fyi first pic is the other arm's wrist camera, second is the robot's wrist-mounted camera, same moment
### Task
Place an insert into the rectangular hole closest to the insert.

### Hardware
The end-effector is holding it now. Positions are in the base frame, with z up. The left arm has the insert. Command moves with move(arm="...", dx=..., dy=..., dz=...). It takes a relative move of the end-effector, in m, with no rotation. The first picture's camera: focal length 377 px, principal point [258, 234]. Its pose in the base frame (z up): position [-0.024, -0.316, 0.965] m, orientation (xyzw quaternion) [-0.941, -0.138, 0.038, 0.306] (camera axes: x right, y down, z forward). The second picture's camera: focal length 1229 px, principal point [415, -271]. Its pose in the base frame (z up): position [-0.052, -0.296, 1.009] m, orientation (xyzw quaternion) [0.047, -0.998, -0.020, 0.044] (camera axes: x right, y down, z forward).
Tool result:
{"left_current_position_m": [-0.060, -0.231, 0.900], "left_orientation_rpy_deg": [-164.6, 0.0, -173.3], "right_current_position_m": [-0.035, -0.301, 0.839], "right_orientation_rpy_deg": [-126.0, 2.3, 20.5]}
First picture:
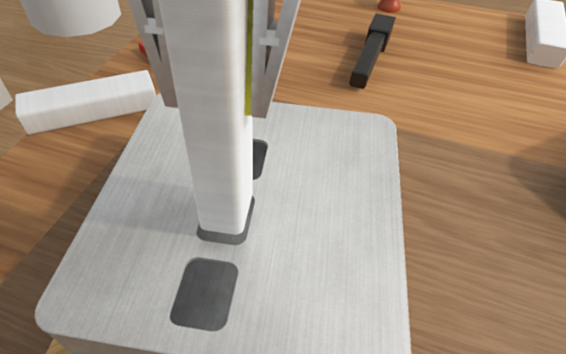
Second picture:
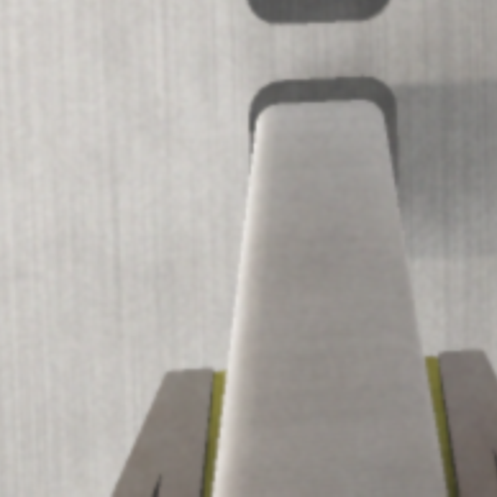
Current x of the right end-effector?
-0.035
